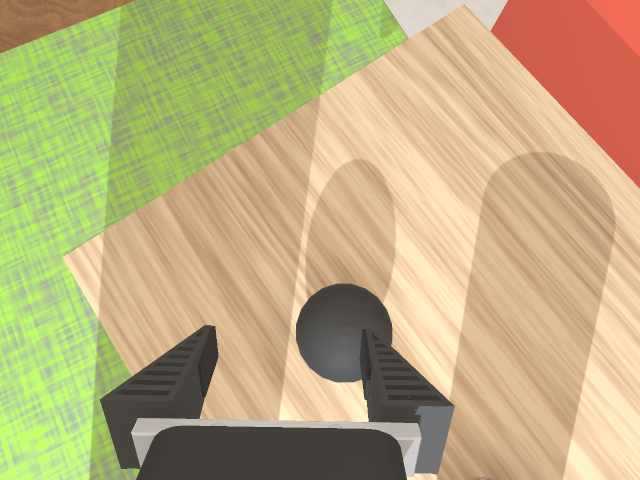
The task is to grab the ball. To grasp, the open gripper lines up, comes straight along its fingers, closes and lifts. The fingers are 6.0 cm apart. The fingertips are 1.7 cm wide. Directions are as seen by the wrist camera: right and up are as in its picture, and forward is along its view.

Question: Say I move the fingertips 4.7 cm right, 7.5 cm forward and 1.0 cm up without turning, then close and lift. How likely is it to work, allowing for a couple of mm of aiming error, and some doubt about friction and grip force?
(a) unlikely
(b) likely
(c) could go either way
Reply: a

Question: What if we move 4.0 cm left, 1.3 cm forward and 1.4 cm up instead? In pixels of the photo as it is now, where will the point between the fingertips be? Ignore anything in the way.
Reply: (201, 304)

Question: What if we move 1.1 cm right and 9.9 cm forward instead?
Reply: (317, 304)
